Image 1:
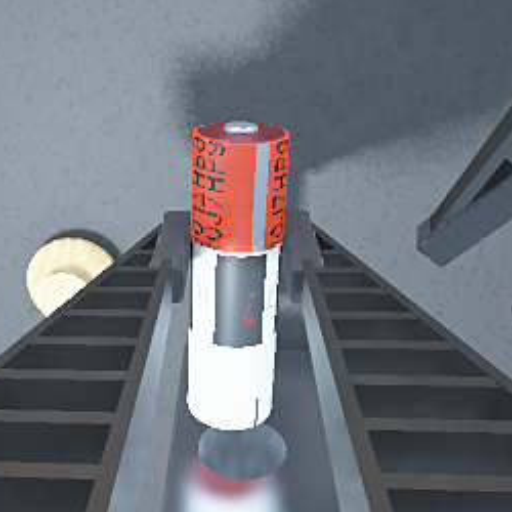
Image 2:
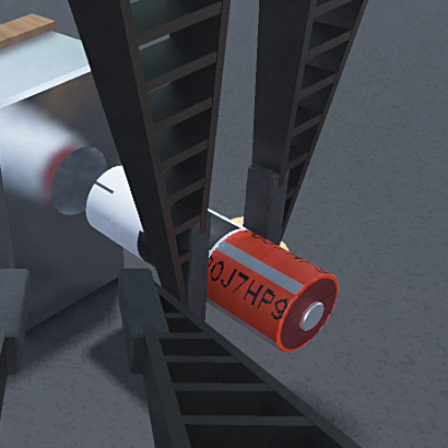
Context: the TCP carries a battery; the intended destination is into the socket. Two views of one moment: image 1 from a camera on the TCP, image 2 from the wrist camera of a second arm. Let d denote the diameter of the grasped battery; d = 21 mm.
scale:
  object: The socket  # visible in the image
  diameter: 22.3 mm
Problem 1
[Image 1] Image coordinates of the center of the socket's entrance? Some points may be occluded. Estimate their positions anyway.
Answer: (241, 447)
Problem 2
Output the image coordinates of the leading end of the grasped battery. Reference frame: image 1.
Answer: (229, 403)
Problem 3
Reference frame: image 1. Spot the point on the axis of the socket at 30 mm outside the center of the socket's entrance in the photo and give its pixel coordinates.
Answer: (241, 344)
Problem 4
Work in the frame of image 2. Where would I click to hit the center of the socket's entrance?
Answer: (79, 181)
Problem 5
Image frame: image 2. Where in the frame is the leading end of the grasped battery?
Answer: (112, 198)
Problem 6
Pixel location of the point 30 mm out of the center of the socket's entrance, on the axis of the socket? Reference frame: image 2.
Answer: (149, 219)
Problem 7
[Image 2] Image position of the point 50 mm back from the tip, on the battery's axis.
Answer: (241, 274)
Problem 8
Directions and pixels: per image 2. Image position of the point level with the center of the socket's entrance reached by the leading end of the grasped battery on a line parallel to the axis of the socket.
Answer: (87, 184)
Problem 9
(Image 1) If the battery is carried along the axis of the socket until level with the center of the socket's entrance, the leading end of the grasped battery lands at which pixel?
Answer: (229, 439)
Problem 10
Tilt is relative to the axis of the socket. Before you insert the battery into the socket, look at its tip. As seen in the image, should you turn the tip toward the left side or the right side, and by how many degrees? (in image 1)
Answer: The right side, 3 degrees
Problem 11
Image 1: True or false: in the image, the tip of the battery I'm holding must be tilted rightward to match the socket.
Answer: True
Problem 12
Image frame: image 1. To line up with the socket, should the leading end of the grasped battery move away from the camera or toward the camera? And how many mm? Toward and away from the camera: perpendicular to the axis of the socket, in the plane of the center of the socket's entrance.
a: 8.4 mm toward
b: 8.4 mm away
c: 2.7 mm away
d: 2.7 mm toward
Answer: d
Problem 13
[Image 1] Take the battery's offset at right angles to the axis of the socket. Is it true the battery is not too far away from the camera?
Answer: No
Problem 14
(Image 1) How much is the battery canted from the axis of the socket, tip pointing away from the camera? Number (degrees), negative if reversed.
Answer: 0
